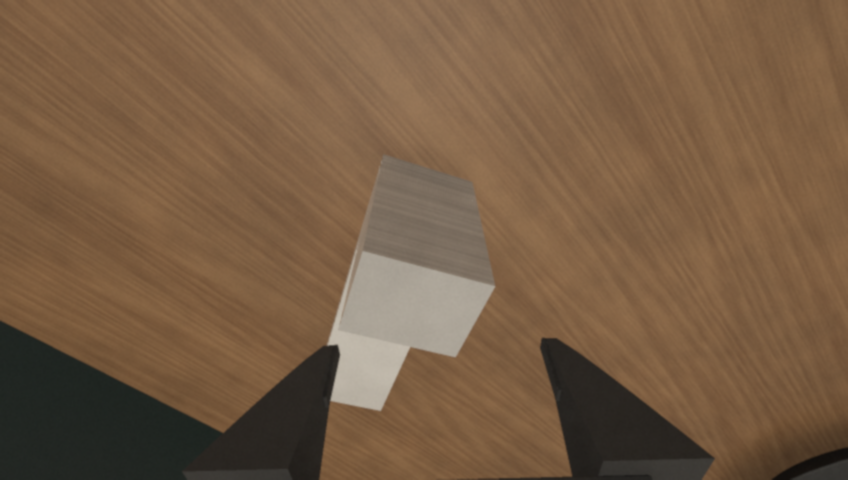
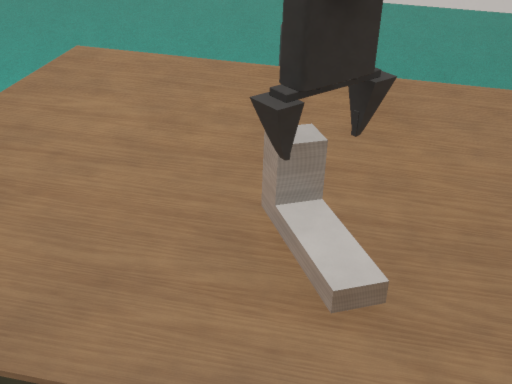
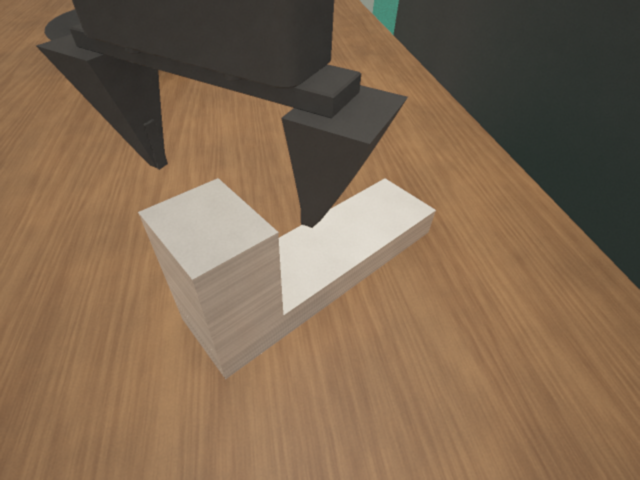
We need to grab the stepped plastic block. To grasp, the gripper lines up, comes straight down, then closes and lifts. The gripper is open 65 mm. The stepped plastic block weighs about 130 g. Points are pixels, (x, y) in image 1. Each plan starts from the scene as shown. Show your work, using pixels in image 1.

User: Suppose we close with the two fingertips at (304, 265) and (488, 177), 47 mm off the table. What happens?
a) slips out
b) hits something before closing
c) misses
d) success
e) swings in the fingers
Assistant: Way in: clear.
The fingers overlap it by 19 mm from their tips.
They meet a corner or a slope.
That's too steep for friction to hold.
Answer: a

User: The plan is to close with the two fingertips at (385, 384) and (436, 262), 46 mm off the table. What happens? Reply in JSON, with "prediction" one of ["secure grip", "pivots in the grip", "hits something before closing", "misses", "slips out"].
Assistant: Way in: a finger hits the stepped plastic block at (446, 302).
Answer: {"prediction": "hits something before closing"}
